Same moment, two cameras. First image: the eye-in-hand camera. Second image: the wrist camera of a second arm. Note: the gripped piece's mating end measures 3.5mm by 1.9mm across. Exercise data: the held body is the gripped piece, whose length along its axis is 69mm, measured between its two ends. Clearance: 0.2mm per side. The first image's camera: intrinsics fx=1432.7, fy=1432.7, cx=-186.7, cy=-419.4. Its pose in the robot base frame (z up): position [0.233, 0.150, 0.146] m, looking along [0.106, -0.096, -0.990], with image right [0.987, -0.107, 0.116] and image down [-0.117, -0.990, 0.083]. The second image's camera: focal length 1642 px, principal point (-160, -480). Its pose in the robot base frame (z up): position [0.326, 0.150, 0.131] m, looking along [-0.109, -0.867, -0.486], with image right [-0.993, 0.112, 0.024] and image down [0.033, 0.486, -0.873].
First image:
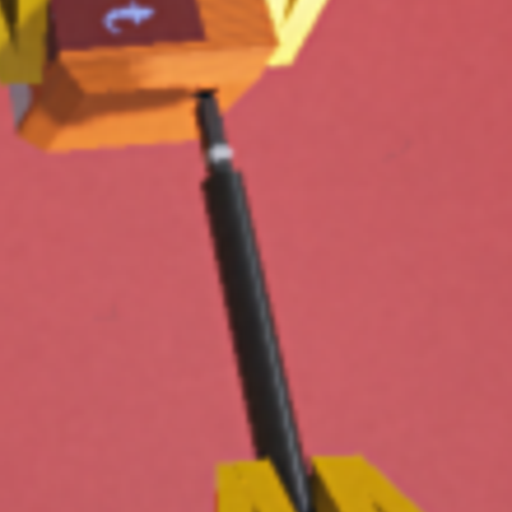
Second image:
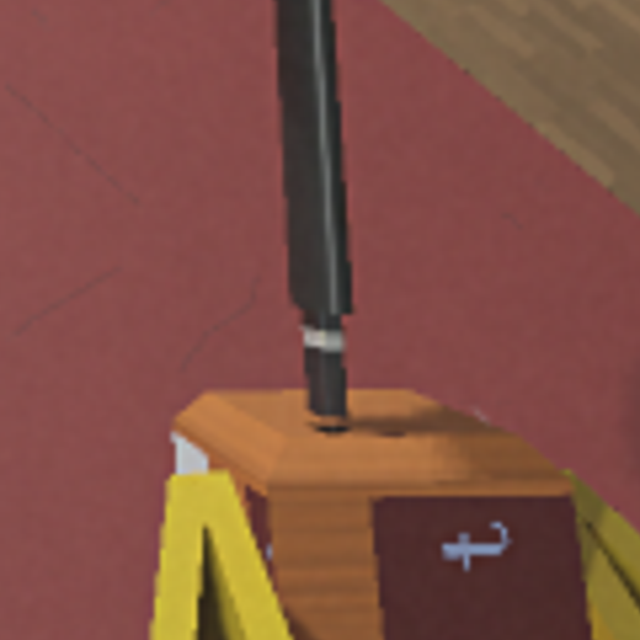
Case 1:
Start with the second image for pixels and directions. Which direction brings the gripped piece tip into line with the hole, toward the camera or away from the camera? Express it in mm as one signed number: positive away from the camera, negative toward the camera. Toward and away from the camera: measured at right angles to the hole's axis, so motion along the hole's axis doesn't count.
-0.2

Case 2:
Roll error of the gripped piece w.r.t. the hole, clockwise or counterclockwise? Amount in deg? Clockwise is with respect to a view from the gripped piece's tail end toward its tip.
Hard to tell from this view: somewhere between 32.0° clockwise and 15.0° counterclockwise. I'd look again from closer, or from another side.

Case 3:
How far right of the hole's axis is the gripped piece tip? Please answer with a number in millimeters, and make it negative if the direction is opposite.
0.0

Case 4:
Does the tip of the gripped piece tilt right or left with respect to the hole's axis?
Left
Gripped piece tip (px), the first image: (205, 103)
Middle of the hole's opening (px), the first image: (203, 94)
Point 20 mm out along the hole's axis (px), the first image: (258, 320)
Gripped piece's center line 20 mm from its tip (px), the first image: (252, 331)
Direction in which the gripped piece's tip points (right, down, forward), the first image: [-0.05, -0.81, 0.58]
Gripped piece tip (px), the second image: (327, 415)
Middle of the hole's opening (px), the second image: (329, 428)
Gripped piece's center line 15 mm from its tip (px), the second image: (314, 194)
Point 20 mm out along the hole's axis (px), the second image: (302, 135)
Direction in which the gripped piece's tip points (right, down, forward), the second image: [-0.03, 0.94, -0.34]
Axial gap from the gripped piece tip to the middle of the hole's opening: 0.8 mm
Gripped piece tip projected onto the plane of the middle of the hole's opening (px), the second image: (328, 427)
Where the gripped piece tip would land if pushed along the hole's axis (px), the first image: (203, 94)
